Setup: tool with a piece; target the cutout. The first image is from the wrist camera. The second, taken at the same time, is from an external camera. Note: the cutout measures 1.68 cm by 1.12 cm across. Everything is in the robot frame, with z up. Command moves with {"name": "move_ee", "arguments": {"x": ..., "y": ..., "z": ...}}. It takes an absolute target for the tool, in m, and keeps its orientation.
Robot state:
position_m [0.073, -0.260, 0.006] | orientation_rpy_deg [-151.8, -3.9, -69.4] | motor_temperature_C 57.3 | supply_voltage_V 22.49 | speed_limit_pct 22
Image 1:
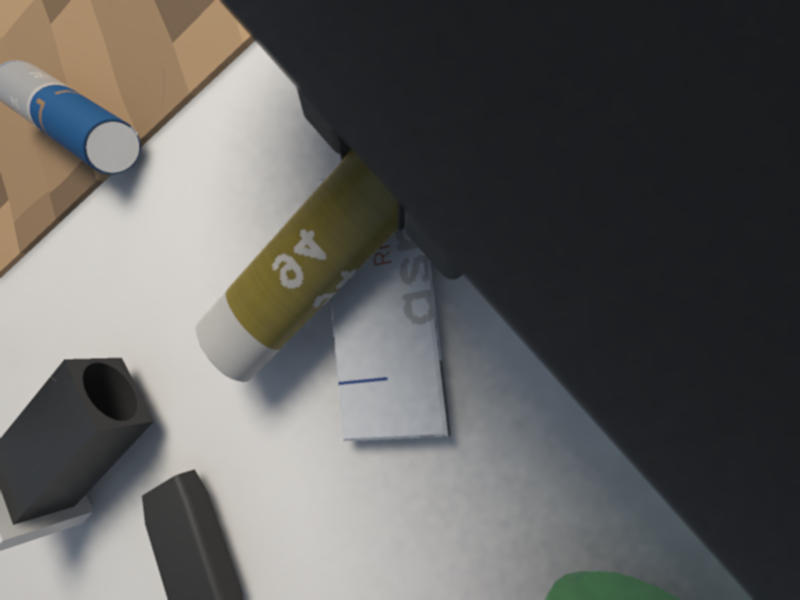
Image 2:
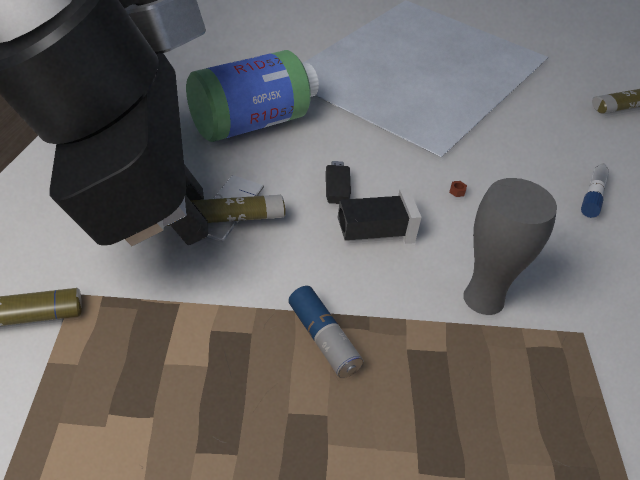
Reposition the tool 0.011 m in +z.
{"name": "move_ee", "arguments": {"x": 0.073, "y": -0.260, "z": 0.017}}
